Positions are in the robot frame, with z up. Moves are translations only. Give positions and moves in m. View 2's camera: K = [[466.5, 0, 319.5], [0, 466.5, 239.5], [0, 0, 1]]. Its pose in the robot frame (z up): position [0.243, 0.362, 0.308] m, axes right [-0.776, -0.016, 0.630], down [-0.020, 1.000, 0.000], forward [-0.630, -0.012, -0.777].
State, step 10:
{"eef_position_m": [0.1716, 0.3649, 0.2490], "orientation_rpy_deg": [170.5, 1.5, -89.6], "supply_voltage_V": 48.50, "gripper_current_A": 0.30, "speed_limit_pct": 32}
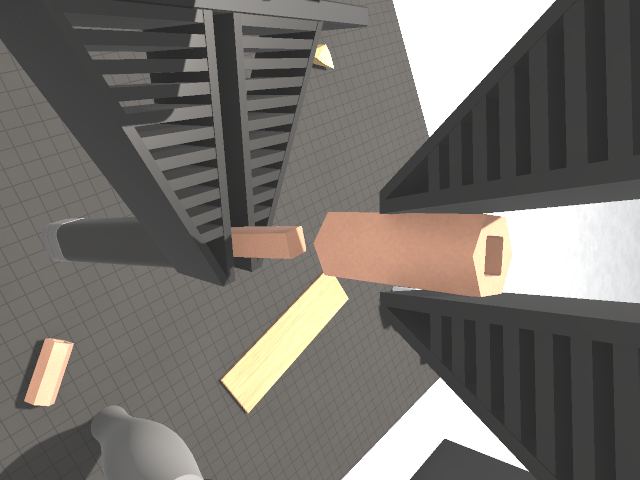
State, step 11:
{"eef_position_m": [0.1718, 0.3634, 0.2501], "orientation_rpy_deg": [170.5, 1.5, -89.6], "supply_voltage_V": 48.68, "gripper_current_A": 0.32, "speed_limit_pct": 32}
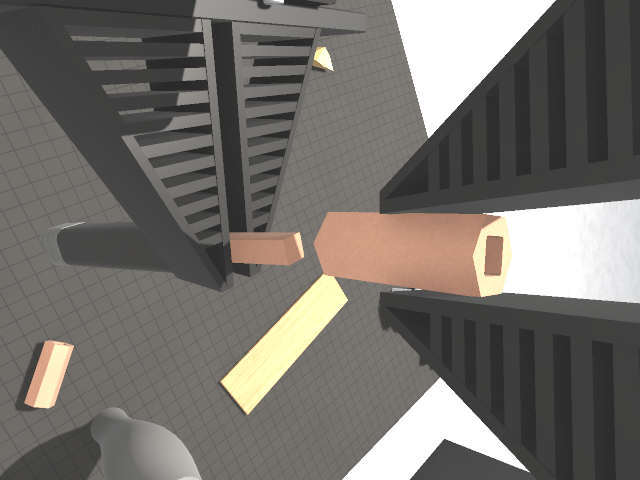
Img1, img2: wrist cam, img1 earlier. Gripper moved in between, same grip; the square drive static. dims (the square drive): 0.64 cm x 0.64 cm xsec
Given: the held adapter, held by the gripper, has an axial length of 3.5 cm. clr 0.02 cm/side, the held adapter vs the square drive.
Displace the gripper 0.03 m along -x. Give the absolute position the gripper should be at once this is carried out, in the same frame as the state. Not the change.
[0.1418, 0.3634, 0.2501]

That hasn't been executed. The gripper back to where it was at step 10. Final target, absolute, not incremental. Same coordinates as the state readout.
[0.1716, 0.3649, 0.2490]
